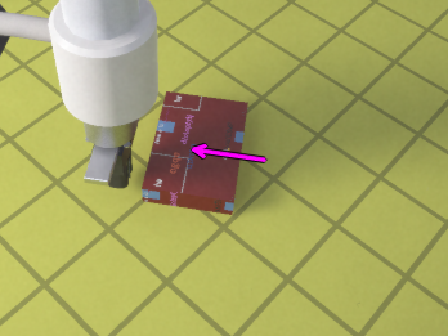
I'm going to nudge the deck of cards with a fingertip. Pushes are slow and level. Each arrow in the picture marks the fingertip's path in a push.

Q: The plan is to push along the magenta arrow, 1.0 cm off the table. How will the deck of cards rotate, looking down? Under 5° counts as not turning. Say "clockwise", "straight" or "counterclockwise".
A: straight
